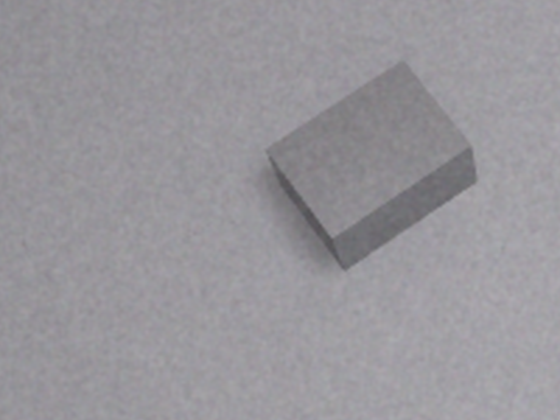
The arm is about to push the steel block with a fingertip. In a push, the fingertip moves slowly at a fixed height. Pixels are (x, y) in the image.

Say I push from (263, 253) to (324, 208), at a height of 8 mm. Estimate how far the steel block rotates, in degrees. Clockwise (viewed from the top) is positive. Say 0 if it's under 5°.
0
